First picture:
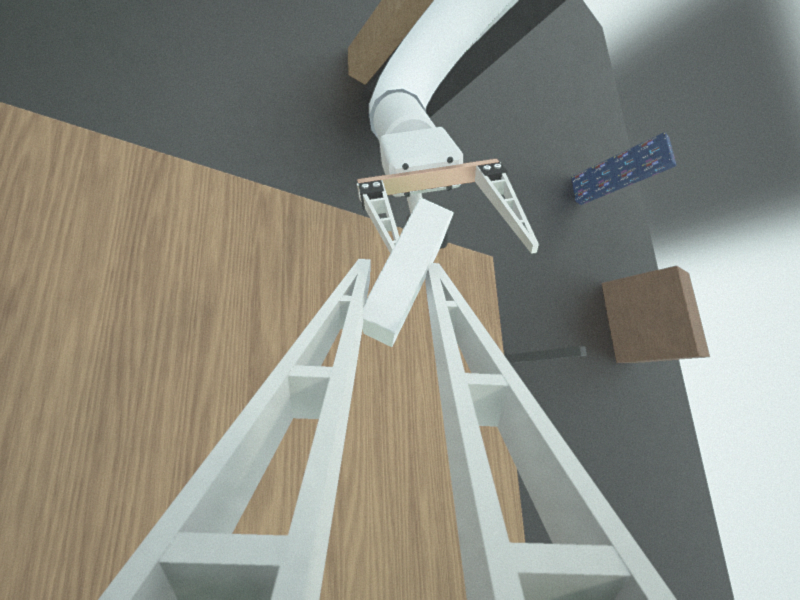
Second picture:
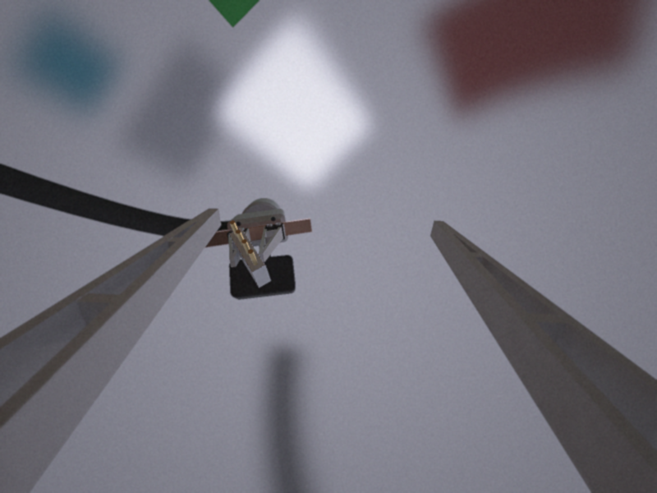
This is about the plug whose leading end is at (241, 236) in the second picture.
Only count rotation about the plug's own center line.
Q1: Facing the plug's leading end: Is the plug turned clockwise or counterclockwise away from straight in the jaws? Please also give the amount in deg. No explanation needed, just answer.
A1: counterclockwise, 23 degrees
